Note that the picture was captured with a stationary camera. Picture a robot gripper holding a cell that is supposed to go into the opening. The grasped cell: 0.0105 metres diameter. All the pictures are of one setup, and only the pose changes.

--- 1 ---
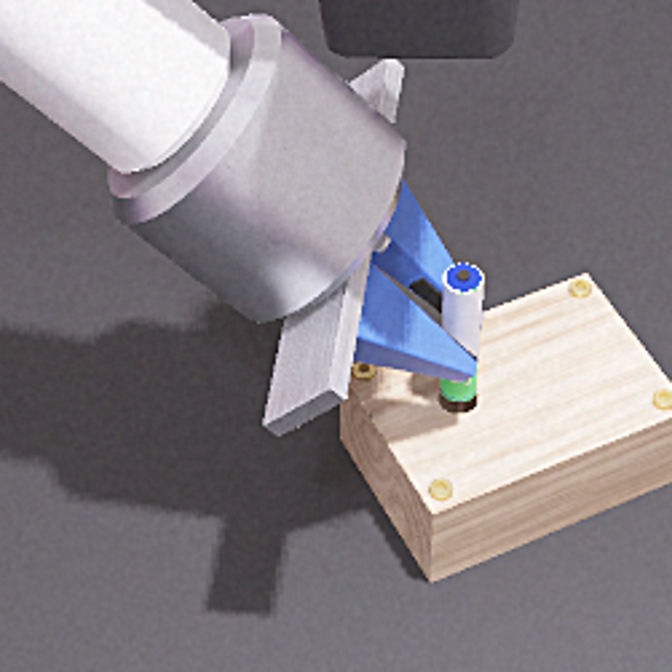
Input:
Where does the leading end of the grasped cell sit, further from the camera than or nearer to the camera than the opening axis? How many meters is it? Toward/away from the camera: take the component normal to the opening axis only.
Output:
0.000 m
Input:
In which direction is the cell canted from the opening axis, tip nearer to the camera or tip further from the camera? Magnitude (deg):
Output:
0.0°
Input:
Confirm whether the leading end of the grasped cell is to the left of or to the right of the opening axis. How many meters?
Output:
0.000 m
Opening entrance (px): [458, 398]
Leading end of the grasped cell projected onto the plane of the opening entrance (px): [458, 398]
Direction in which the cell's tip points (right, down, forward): [-0.02, 0.56, 0.83]

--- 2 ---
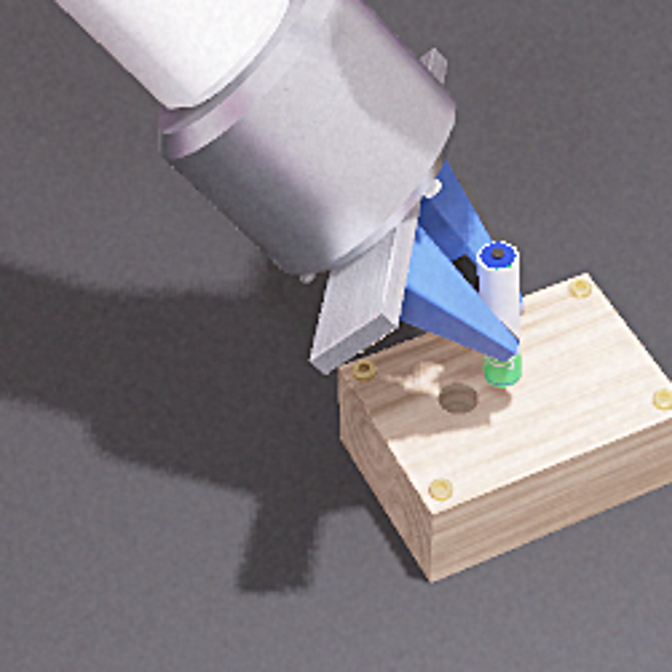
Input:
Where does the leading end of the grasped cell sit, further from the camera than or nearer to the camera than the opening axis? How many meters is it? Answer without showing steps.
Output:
0.001 m nearer
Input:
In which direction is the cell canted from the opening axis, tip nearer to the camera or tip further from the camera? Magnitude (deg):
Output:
2.6° nearer
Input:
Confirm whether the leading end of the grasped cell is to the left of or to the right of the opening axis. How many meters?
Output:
0.012 m right
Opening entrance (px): [458, 398]
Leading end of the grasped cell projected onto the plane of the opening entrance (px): [501, 402]
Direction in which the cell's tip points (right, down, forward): [0.06, 0.60, 0.80]

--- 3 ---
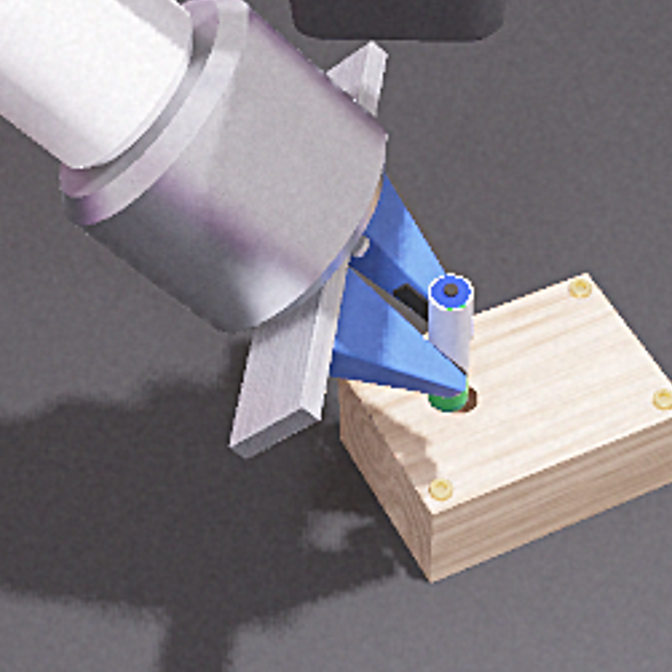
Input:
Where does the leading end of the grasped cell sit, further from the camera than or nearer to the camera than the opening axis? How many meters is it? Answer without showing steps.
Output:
0.028 m nearer
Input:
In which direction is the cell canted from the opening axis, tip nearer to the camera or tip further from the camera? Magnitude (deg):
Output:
6.1° further
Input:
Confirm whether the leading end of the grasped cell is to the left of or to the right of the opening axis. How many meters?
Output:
0.003 m left
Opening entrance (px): [458, 398]
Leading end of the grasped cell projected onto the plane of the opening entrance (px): [444, 478]
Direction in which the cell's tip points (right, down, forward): [-0.01, 0.47, 0.88]

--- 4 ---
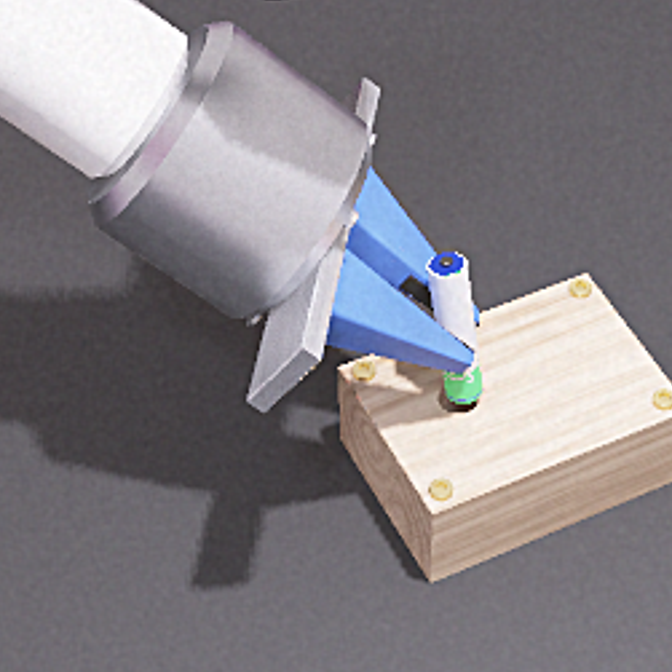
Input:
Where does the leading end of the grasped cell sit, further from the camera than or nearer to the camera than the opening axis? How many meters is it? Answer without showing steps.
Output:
0.000 m
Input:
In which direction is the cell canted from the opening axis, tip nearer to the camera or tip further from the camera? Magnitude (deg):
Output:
9.3° nearer
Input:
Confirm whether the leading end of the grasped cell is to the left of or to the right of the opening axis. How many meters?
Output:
0.002 m right
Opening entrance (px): [458, 398]
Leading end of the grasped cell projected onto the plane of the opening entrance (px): [464, 399]
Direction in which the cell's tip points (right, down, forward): [0.12, 0.69, 0.71]
